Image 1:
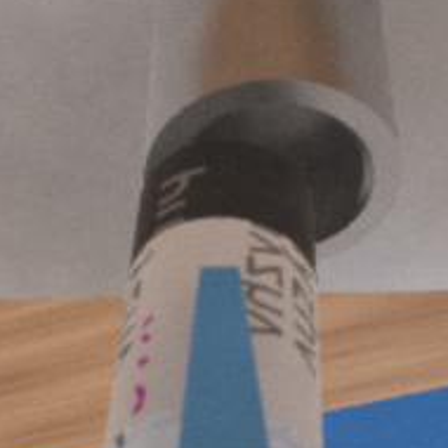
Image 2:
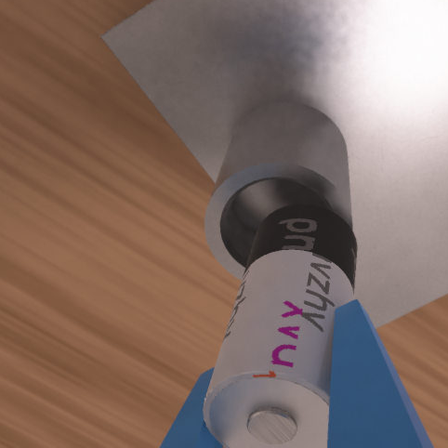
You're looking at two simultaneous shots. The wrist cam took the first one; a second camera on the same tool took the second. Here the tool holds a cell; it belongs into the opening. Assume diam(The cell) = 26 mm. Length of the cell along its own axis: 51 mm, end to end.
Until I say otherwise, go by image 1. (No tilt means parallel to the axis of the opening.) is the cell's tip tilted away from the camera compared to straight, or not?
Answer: yes
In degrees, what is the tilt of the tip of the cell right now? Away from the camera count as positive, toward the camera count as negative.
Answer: +7.3°
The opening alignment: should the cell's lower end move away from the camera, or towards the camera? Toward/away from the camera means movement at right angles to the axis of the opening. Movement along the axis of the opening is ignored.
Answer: towards
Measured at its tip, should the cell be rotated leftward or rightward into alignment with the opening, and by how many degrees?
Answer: Leftward, 1.7°
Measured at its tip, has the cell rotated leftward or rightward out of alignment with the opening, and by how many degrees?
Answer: Rightward, 1.7°
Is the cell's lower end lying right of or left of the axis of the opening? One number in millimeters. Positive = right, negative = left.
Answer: -6.9
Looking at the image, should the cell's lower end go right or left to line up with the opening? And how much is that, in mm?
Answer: 6.9 mm right
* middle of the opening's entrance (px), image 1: [272, 183]
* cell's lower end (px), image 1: [226, 212]
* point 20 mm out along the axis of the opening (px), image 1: [276, 288]
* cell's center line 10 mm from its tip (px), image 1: [224, 256]
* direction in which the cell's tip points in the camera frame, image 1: [0.03, -0.74, 0.67]
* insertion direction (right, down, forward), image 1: [0.00, -0.82, 0.57]
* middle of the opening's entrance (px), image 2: [278, 229]
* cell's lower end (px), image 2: [306, 245]
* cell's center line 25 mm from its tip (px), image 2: [292, 319]
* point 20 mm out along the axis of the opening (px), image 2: [272, 277]
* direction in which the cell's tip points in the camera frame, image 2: [0.08, -0.45, 0.89]
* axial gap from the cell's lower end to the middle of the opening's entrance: 1.7 mm
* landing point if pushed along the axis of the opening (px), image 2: [306, 241]
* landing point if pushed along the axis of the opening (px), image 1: [226, 204]
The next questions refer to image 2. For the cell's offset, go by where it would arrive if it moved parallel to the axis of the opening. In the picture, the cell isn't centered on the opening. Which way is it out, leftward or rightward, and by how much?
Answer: Rightward, 7.4 mm
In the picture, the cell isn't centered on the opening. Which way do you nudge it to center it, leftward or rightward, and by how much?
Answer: Leftward, 7.4 mm
